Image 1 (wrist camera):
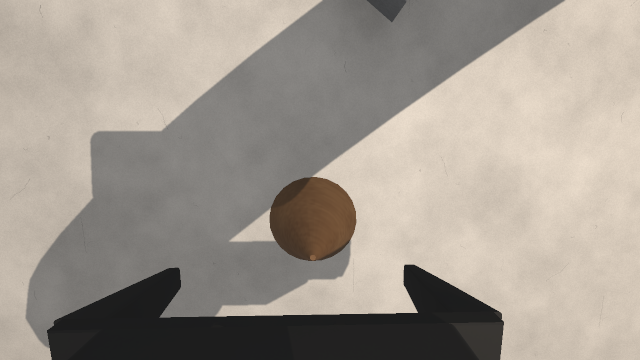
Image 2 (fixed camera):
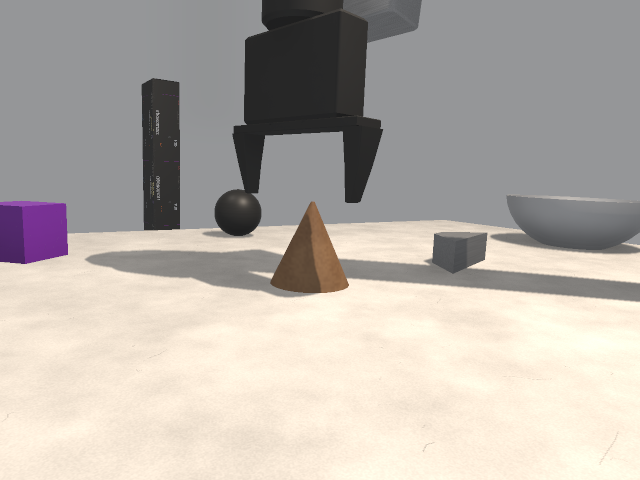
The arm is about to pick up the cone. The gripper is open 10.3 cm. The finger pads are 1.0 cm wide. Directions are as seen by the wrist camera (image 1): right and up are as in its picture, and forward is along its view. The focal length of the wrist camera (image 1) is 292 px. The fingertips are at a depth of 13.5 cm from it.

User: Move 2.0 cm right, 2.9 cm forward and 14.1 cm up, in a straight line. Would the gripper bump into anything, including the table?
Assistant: No.

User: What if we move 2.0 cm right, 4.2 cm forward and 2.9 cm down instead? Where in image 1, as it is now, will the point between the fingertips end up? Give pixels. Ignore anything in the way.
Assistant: (332, 301)

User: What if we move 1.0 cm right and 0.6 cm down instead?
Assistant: (315, 288)

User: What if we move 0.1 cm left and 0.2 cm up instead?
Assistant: (291, 270)

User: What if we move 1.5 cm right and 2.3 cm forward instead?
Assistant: (325, 261)
